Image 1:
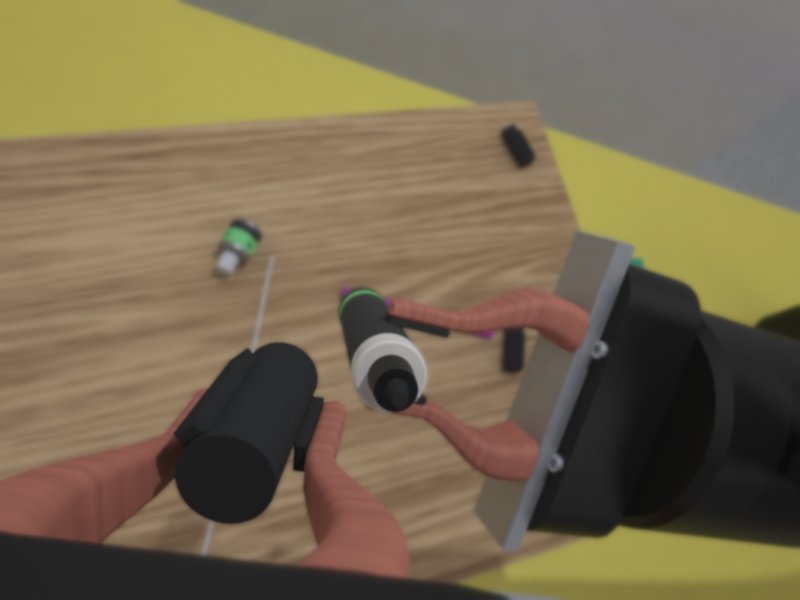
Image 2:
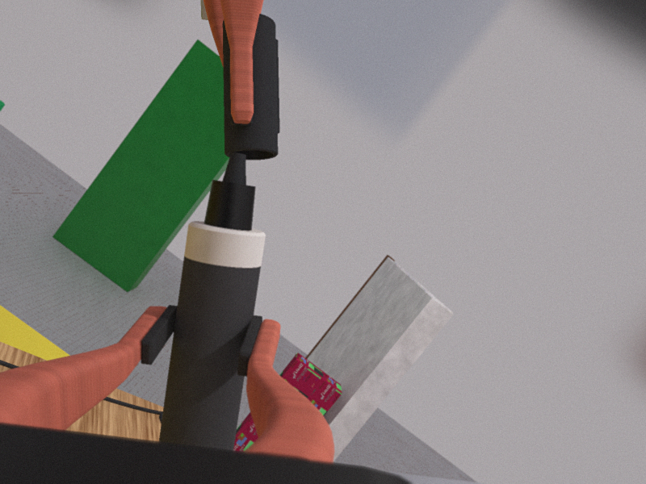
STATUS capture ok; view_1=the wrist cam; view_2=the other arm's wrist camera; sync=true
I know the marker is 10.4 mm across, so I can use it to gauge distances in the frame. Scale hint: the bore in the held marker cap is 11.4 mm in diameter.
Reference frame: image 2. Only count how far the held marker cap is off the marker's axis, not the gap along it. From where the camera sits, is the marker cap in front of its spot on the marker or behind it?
behind
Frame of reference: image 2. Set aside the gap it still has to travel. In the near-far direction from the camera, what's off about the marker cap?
It's too far from the camera.
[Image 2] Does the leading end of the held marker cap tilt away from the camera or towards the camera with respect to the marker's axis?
Towards
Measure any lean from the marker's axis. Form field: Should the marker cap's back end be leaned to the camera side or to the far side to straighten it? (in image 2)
The back end should be leaned 9° to the camera side.
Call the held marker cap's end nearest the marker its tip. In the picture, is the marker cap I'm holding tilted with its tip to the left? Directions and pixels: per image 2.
No
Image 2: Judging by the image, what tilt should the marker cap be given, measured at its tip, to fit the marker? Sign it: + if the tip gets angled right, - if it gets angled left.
-9°
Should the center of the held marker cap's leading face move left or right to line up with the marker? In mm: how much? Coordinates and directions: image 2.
Left, 3.1 mm
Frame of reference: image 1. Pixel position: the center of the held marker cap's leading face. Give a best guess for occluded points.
(281, 375)
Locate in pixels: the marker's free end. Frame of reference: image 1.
(400, 400)
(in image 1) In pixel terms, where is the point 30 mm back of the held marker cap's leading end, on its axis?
(235, 461)
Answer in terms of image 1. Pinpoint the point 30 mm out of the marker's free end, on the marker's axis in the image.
(427, 463)
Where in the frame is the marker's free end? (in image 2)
(238, 153)
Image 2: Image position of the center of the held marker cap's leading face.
(251, 155)
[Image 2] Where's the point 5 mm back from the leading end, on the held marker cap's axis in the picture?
(251, 136)
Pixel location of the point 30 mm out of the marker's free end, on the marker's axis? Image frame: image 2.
(258, 11)
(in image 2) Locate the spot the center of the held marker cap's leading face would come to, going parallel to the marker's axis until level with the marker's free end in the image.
(250, 161)
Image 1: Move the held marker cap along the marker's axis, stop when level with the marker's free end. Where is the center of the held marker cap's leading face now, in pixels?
(282, 373)
